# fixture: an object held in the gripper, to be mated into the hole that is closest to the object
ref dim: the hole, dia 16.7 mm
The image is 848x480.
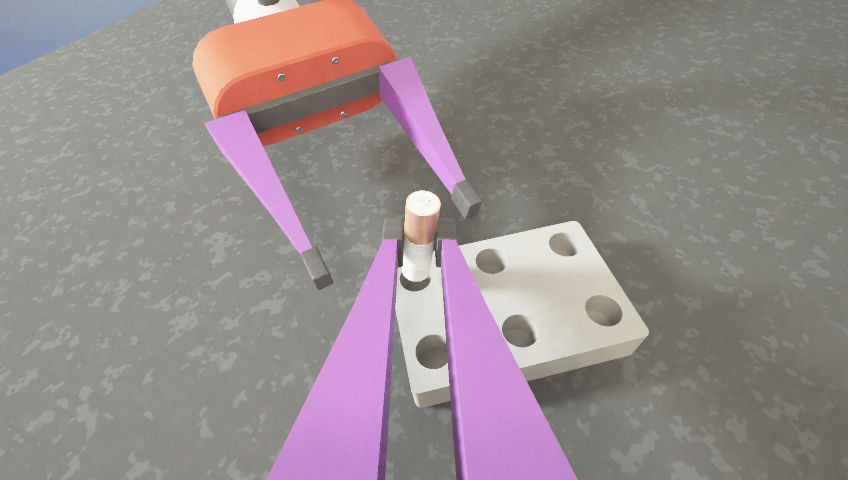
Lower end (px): (415, 270)
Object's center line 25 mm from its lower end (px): (419, 240)
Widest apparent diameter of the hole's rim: 32 px
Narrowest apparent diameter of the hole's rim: 26 px
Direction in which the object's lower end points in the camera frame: [-0.08, 0.61, 0.79]
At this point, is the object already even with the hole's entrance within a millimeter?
No
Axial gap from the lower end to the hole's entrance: 7.5 mm
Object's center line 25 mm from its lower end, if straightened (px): (411, 239)
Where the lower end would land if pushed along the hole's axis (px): (417, 278)
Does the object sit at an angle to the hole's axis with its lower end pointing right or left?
Left
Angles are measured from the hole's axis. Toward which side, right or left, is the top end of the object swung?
right
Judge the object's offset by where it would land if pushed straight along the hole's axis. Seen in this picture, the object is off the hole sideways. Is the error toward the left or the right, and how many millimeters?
Toward the right, 0.9 mm
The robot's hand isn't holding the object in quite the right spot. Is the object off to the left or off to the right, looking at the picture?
It's off to the right.
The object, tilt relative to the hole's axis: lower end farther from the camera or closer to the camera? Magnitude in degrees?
2° farther
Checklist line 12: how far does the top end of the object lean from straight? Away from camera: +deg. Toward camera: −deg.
-2°
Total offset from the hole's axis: 1.0 mm
